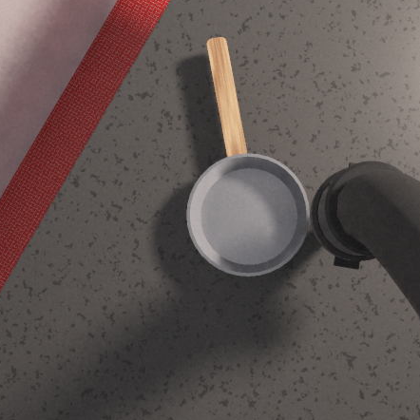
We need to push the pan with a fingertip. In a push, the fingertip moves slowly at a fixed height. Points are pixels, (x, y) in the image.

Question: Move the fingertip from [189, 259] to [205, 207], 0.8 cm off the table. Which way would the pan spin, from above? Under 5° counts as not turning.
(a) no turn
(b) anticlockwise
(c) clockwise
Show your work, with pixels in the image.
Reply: In the image, it goes mostly up.
The center of mass is at [246, 205].
The push's line passes left of the center of mass.
Pushing up, left of the center of mass, turns it clockwise.
Answer: c
